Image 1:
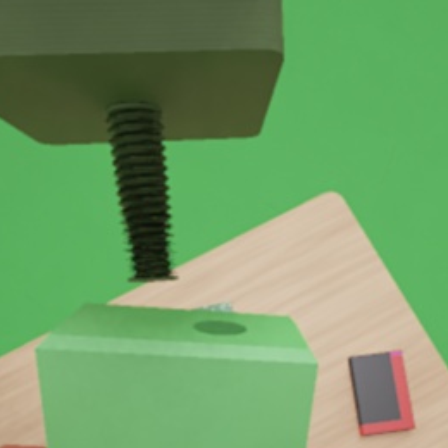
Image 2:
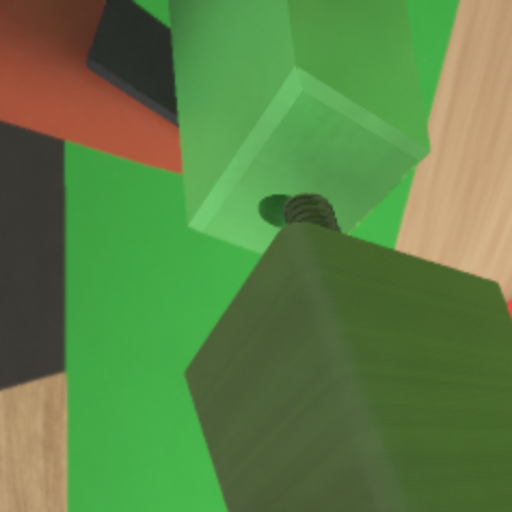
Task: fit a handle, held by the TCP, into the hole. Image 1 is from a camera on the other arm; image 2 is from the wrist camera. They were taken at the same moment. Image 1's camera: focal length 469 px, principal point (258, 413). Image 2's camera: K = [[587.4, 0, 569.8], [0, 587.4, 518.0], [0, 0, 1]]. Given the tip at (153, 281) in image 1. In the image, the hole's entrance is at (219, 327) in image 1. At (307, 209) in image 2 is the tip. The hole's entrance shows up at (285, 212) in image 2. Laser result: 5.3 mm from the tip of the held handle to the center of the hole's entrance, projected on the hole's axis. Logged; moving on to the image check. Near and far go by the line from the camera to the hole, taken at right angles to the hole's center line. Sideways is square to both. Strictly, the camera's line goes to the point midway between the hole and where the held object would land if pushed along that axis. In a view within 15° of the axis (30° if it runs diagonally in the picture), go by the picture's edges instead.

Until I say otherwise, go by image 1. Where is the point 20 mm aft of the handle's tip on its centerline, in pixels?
(129, 75)

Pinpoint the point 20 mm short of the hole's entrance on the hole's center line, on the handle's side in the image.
(229, 142)

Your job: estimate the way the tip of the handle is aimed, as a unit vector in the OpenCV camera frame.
[0.05, 0.95, 0.32]

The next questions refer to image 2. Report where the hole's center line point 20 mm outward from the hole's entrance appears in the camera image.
(301, 348)

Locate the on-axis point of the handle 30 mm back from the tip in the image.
(384, 428)

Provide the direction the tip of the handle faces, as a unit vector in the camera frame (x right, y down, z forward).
[-0.36, -0.92, 0.14]

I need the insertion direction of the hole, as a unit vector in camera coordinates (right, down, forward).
[-0.19, -0.97, 0.17]

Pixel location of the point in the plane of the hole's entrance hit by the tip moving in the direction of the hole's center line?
(302, 172)

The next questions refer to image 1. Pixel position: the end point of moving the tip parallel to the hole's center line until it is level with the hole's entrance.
(154, 327)

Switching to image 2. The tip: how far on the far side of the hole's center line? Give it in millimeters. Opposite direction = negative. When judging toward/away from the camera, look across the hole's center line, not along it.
-7.5

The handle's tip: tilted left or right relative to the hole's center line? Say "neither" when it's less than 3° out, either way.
left

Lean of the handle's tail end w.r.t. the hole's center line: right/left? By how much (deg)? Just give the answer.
right, 10.1°
